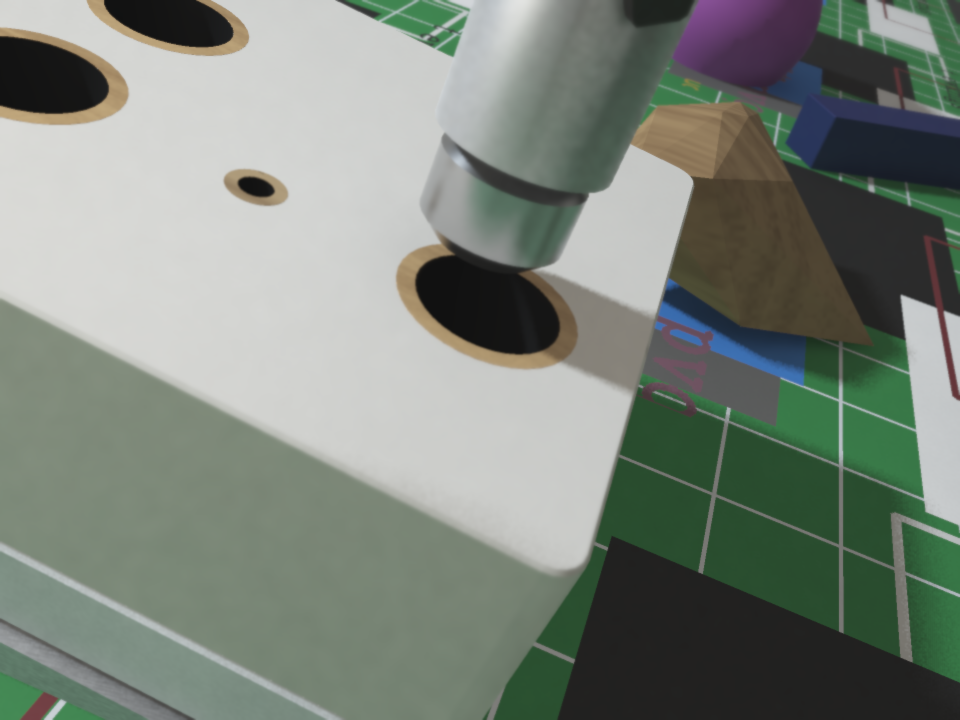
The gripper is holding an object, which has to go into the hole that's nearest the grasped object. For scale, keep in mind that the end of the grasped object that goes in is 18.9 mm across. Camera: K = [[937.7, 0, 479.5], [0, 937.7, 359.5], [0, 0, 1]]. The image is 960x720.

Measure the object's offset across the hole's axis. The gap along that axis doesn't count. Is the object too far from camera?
Yes

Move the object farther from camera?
No

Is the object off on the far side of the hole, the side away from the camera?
Yes

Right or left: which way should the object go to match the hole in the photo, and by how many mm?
Right, 3.5 mm

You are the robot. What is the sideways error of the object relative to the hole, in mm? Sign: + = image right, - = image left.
-3.5 mm

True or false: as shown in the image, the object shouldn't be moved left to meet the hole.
True

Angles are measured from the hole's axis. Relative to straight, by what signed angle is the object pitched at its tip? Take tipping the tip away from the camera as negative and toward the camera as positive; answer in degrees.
+4.4°
